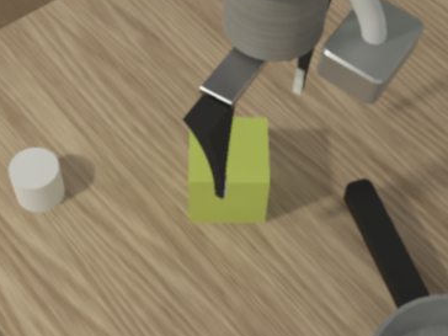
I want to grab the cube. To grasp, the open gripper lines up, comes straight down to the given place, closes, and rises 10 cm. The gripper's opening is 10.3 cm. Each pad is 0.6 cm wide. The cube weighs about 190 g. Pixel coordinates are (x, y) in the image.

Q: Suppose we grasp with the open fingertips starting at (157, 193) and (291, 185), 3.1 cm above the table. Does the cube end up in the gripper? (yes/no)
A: yes
